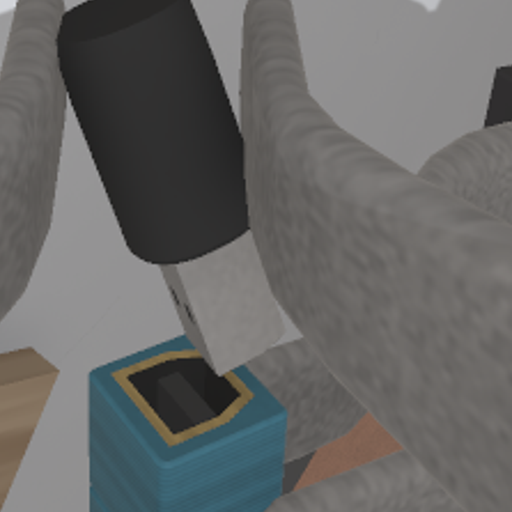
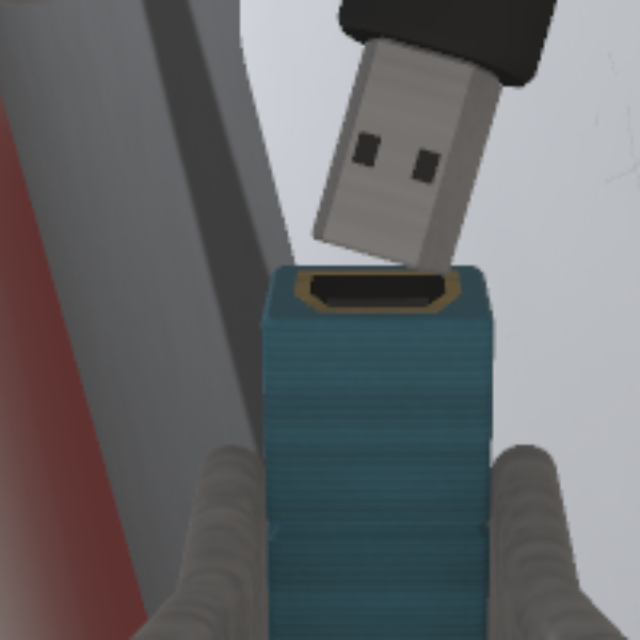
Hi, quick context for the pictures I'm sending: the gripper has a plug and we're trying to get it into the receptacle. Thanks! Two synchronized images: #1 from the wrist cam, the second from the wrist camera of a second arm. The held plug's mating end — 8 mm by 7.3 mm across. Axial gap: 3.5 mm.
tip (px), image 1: (239, 339)
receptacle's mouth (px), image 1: (186, 390)
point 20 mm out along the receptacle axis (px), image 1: (192, 200)
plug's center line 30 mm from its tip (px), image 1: (127, 40)
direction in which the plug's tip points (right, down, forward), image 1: [0.32, 0.90, 0.30]
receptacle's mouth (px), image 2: (377, 290)
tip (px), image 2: (376, 257)
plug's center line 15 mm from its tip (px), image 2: (448, 7)
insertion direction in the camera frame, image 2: [0.00, 0.94, 0.34]
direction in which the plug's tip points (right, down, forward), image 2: [-0.28, 0.96, 0.10]
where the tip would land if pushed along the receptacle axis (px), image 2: (376, 314)
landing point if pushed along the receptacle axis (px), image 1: (237, 370)
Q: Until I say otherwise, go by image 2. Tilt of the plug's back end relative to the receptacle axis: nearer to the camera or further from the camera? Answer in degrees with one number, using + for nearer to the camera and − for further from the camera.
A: -14
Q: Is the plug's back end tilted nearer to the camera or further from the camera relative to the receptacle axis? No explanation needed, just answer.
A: further
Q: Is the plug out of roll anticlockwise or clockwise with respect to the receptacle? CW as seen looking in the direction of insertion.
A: clockwise
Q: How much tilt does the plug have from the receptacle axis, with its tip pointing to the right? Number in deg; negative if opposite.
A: -16
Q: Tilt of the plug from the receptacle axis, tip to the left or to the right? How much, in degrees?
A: left, 16°
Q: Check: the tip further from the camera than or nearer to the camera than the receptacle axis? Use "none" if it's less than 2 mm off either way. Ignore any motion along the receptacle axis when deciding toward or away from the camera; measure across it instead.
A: nearer
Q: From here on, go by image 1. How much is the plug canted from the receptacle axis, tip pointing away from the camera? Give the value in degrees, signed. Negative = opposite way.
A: -6
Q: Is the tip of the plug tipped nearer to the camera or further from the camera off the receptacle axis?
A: nearer
